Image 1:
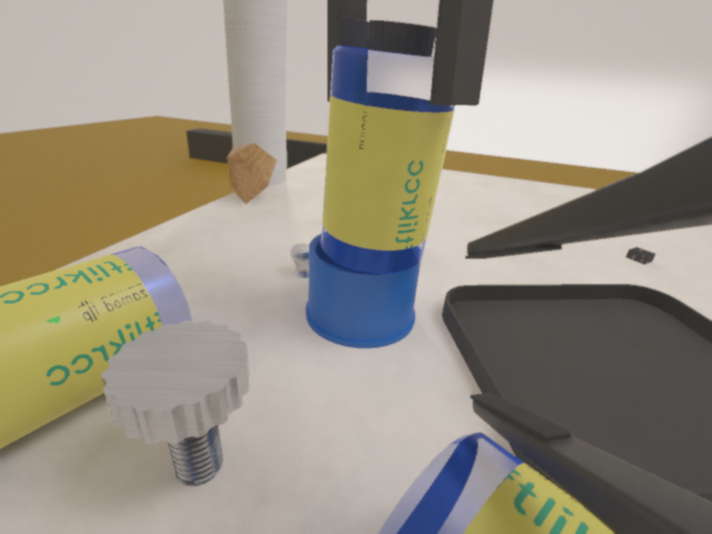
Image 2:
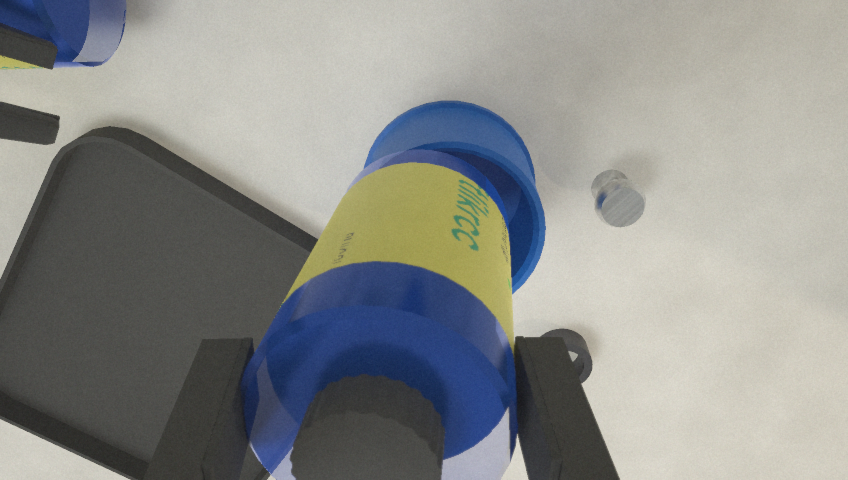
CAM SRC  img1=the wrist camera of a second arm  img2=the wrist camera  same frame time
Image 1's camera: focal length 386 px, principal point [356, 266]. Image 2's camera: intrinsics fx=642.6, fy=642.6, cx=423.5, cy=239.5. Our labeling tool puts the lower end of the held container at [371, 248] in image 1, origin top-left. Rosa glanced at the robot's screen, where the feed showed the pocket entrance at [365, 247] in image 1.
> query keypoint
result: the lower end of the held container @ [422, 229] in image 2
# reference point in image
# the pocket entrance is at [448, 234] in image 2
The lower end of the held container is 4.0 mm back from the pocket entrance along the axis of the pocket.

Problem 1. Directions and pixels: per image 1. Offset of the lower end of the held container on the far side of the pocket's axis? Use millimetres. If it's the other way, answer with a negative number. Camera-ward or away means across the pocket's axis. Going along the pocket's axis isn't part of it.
-10
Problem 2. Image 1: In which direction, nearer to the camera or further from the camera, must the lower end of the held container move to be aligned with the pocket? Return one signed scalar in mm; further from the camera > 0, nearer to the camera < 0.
10
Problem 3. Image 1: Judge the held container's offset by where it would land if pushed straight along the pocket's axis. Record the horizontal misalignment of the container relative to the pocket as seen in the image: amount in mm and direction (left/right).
4 mm right
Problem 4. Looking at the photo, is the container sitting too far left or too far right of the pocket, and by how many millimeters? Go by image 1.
Too far right, 4 mm
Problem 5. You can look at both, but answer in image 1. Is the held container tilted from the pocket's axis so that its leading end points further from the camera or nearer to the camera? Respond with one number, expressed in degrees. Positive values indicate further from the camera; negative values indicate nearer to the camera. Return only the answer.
3
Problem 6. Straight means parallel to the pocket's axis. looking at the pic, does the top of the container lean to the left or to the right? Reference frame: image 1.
right
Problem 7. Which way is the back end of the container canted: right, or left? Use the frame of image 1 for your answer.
It's canted right.
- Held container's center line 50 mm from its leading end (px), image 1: [382, 170]
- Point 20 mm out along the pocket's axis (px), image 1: [367, 218]
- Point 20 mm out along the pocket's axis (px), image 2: [448, 258]
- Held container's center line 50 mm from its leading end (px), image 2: [406, 297]
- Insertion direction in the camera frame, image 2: [0.03, -0.44, 0.90]
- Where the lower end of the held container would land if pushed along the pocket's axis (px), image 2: [423, 225]
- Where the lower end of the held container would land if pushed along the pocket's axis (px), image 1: [371, 254]
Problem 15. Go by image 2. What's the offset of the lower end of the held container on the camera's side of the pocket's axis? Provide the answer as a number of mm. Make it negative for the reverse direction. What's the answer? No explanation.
4
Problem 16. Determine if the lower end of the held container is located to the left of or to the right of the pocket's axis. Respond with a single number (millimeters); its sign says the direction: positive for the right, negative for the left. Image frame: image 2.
-10
